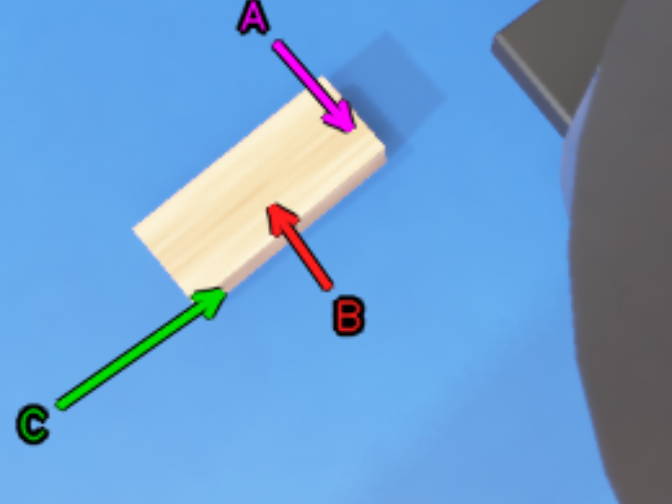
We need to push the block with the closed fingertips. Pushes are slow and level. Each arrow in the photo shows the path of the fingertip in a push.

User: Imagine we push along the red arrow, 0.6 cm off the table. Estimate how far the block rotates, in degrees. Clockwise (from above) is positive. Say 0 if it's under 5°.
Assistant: 0
